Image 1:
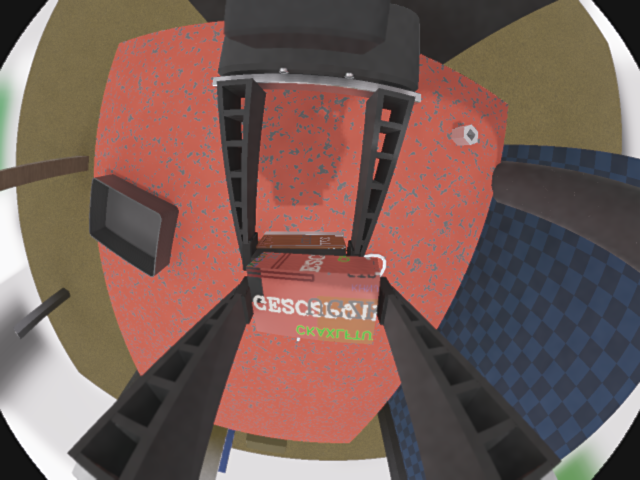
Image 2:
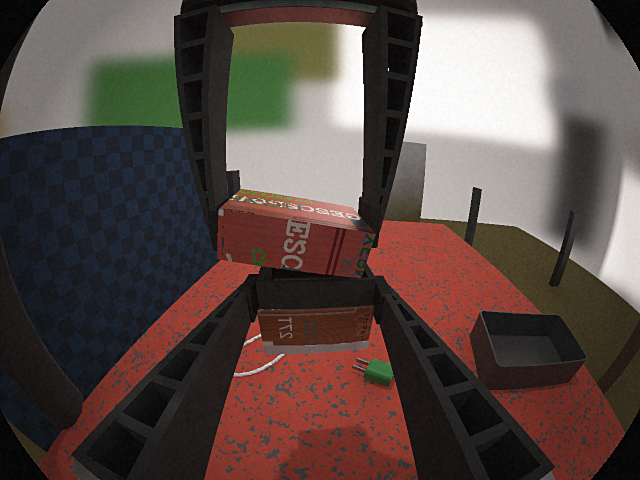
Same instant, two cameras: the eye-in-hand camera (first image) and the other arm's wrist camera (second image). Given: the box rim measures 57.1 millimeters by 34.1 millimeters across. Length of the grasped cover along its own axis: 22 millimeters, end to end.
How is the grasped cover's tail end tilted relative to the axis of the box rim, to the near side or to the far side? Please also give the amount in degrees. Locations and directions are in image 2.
near side, 3 degrees

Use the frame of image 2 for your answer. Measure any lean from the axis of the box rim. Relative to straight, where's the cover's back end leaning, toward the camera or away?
It's leaning toward the camera.

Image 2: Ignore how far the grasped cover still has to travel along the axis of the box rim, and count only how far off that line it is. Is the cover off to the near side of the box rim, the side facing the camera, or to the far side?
near

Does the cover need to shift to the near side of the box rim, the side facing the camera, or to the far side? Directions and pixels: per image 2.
far

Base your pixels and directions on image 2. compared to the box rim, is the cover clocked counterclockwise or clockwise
counterclockwise

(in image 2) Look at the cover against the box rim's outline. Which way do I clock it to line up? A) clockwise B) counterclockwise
A

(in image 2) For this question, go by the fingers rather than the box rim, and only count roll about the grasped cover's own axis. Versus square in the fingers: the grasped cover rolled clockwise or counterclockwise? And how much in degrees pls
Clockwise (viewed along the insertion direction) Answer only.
counterclockwise, 1 degree
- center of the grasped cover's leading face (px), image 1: (318, 287)
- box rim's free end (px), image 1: (299, 283)
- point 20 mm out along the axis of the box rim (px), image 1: (296, 302)
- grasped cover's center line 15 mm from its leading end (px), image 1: (313, 301)
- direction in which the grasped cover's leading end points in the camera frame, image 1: [0.18, -0.28, 0.94]
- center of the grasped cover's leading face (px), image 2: (290, 249)
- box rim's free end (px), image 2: (314, 265)
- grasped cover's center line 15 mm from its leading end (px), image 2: (295, 221)
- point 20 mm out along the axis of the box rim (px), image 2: (314, 228)
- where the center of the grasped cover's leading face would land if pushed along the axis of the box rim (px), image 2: (291, 269)
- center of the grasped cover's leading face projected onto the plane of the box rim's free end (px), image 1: (318, 278)

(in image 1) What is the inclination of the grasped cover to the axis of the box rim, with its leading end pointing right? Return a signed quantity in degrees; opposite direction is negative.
11

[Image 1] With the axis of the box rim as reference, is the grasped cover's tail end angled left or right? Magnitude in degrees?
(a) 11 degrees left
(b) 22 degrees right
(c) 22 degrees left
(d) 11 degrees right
a

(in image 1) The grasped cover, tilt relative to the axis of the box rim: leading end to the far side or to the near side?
far side
